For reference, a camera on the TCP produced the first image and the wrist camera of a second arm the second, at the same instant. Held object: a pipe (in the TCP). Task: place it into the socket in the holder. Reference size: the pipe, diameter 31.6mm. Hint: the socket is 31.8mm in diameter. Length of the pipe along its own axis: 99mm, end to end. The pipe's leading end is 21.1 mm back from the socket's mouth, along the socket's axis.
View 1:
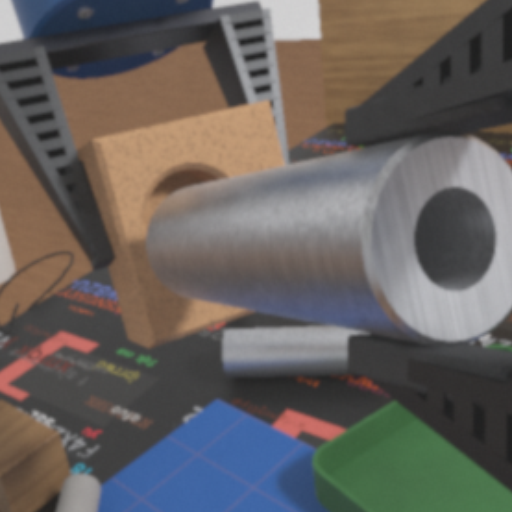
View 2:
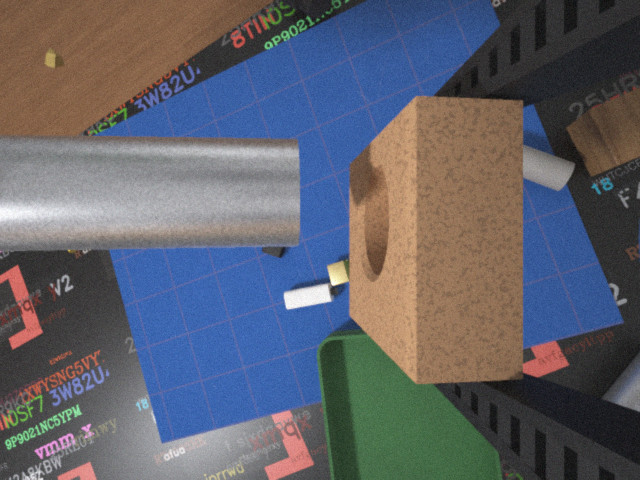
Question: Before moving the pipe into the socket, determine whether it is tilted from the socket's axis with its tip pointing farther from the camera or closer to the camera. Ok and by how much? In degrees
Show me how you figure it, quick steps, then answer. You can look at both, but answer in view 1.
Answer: Tip at (200, 242)
50 mm back along its center line: (289, 241)
If it were straight, that would be at (285, 239)
The difference has a component of 3.6 px farther from the camera
At about 4.22 px/mm, that's 3.6 / 4.22 = 0.9 mm
Its tail end leans asin(0.9 / 50) = 1° that way, so its tip points closer to the camera
Final answer: 1° closer

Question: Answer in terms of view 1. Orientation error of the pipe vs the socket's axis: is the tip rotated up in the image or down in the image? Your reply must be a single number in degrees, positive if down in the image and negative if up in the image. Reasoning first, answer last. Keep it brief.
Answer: Tip at (200, 242)
50 mm back along its center line: (289, 241)
If it were straight, that would be at (285, 239)
The difference has a component of 2.2 px down in the image
At about 4.75 px/mm, that's 2.2 / 4.75 = 0.5 mm
Its tail end leans asin(0.5 / 50) = 1° that way, so its tip points up in the image
Final answer: -1

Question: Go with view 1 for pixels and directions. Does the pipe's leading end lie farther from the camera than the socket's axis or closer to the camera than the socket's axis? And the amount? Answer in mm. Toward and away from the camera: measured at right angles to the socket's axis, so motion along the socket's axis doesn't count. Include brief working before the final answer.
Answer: View 1: tip at (200, 242), socket at (195, 219)
View 2: tip at (297, 193), socket at (370, 220)
Let g be the gap along the axis, d the offset away from view 1's camera, and s the offset downward in view 1
s ≈ 6.8 mm
In view 1 it looks 0.5 mm out along the axis: 0.36 g + 0.93 d - 0.04 s = 0.5
In view 2 it looks 21.9 mm out along the axis: 0.97 g + 0.03 d + 0.25 s = 21.9
Solving: g = 21.1 mm, d = -7.3 mm
Final answer: 7.3 mm closer

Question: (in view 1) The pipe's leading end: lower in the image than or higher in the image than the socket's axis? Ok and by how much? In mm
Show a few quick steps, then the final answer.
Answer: Tip at (200, 242), socket at (195, 219)
Gap along the axis ≈ 21.1 mm
Pushed straight in, it lands at (175, 243)
Its miss has a component of 22.1 px down in the image
Scale that way ≈ 3.25 px/mm
Offset = 22.1 / 3.25 = 6.8 mm
Final answer: 6.8 mm lower
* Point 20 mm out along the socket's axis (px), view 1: (220, 216)
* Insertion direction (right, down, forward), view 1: [-0.36, 0.00, 0.93]
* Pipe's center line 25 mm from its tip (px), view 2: (211, 193)
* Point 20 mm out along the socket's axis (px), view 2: (302, 220)
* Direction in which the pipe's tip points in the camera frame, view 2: [0.99, -0.02, 0.10]
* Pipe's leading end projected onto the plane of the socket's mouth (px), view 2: (366, 194)

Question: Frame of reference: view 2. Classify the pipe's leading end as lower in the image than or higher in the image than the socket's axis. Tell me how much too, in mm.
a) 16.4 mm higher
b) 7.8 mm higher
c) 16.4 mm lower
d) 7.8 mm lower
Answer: b

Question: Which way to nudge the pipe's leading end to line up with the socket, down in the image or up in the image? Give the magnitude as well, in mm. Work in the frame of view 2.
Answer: 7.8 mm down
